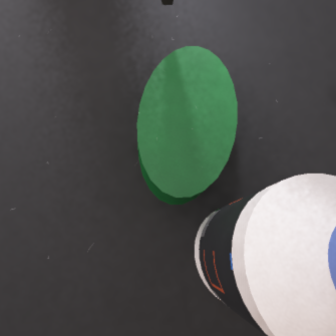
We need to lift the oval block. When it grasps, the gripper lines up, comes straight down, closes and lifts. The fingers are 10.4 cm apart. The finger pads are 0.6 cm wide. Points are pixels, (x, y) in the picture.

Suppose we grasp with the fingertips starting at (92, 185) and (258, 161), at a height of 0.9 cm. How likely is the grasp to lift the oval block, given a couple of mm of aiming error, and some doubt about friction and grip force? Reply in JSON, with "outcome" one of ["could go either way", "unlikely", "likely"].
{"outcome": "could go either way"}
